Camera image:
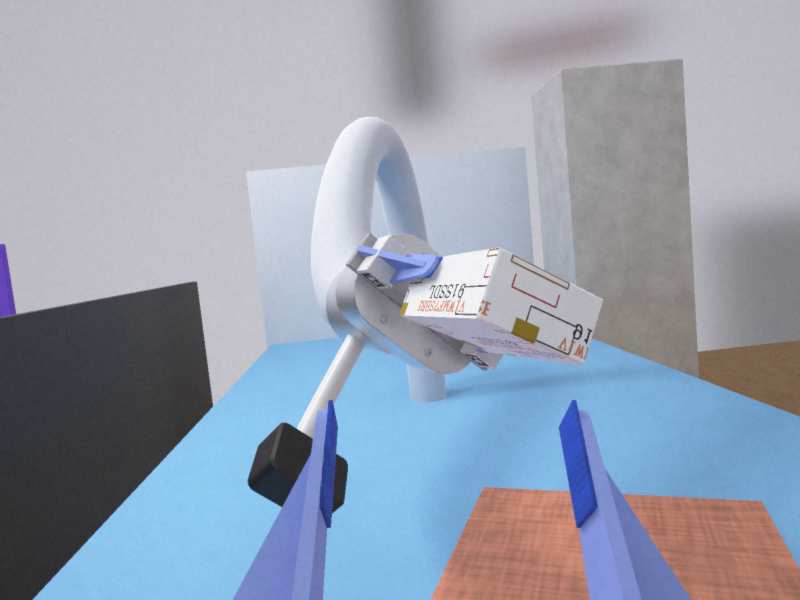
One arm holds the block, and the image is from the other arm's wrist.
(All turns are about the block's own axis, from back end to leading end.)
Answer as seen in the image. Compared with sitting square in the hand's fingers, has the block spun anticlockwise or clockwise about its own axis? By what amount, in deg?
14° anticlockwise

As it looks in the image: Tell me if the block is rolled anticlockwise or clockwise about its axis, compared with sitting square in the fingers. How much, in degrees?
14° anticlockwise
